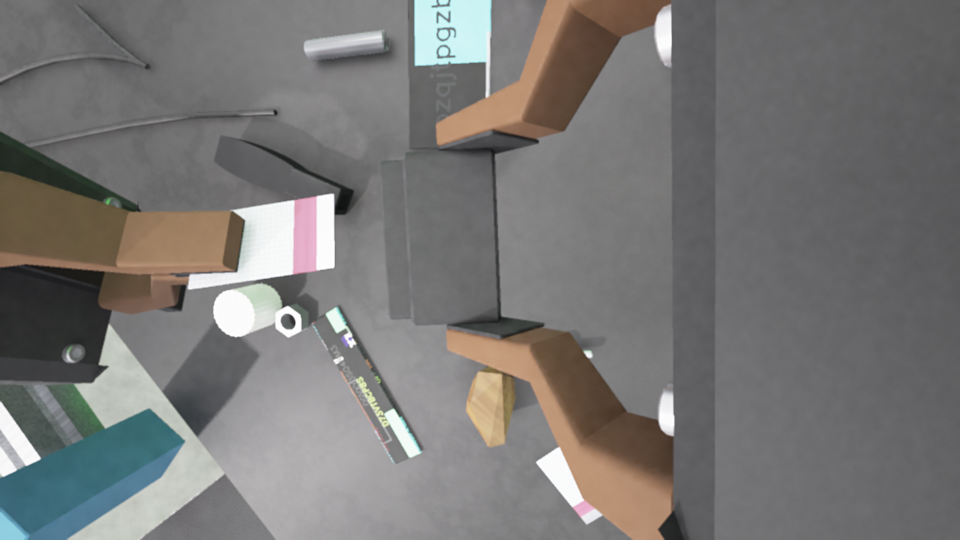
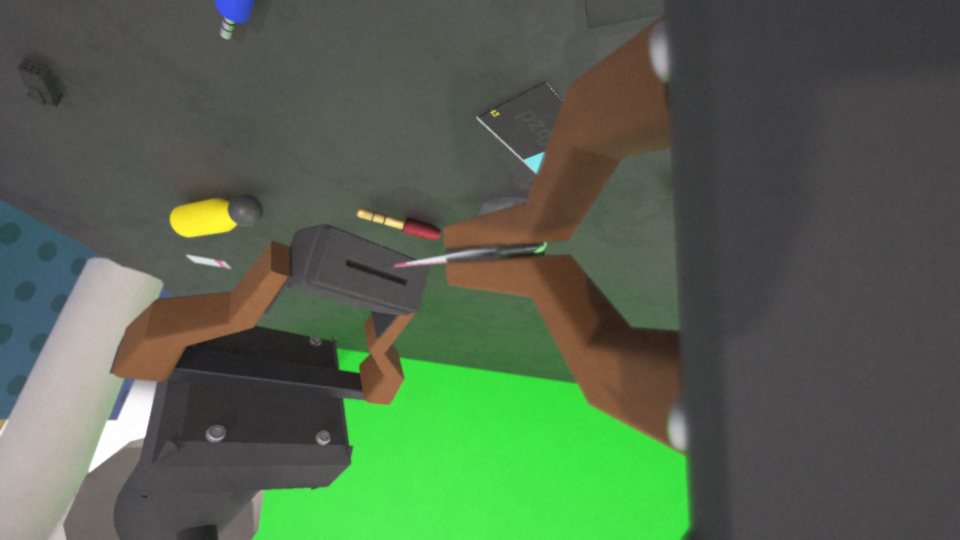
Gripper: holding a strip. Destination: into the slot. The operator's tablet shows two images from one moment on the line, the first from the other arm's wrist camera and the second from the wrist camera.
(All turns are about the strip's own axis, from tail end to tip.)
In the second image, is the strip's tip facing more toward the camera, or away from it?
Away

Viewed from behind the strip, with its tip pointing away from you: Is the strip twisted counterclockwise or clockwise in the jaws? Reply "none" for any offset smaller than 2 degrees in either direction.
none

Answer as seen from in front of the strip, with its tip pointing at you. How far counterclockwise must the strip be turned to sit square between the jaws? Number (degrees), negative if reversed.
0
